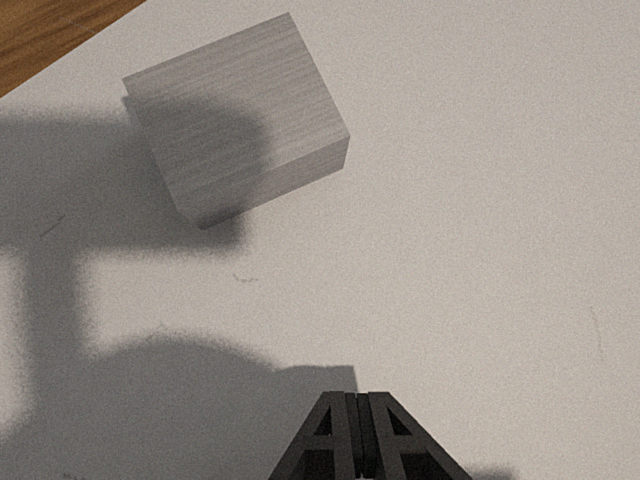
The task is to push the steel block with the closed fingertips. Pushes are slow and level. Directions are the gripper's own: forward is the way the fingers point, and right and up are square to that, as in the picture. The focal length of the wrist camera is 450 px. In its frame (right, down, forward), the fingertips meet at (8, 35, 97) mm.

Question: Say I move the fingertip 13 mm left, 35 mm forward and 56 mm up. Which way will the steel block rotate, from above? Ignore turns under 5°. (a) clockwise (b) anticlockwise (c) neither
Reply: b

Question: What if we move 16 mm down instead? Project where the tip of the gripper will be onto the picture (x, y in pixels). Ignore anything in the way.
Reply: (351, 458)

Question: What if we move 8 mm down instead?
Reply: (353, 432)

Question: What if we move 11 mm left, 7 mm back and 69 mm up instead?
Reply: (303, 54)
